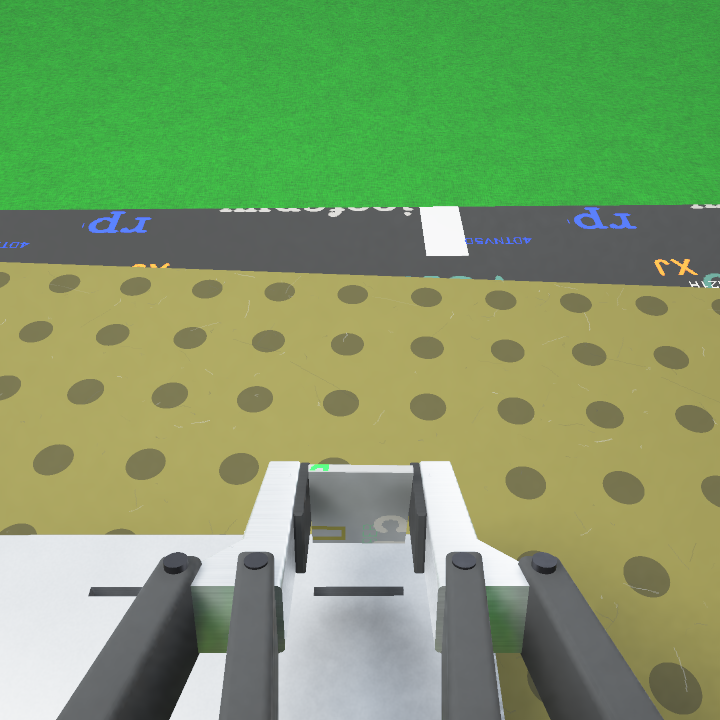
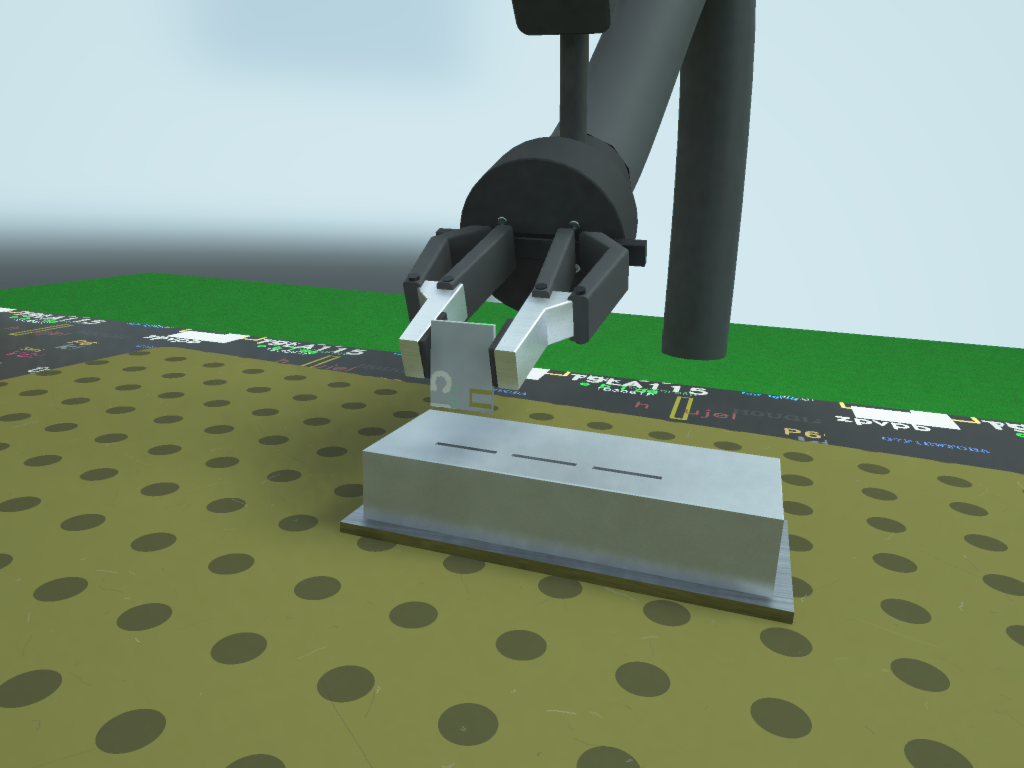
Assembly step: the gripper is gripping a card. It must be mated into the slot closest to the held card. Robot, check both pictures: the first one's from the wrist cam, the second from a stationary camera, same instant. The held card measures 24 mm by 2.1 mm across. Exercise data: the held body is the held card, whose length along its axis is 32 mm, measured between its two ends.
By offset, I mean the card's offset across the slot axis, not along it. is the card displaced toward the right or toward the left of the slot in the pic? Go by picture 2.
toward the left
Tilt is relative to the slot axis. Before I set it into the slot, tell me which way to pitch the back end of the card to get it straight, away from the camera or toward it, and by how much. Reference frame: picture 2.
Toward the camera by 2°
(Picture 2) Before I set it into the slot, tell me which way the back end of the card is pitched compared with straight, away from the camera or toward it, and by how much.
Away from the camera by 2°
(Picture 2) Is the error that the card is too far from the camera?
No
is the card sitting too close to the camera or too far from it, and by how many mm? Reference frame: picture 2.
too close to the camera, 5.2 mm
